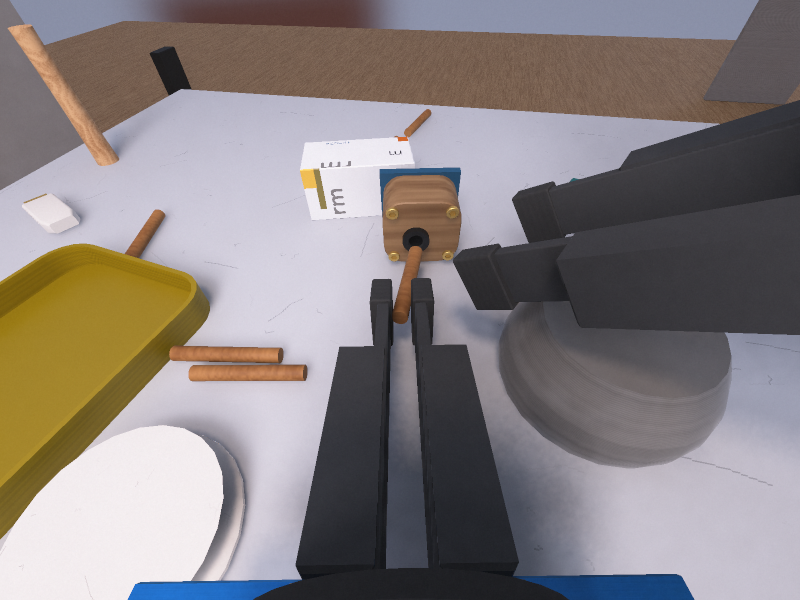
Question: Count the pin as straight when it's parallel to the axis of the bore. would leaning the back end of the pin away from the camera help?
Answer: yes
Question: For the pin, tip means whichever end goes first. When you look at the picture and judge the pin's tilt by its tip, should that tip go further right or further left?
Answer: The tip should go further left.
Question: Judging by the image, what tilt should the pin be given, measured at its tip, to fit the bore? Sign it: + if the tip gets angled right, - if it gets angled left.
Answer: -10°
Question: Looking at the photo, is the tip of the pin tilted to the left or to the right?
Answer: To the right.
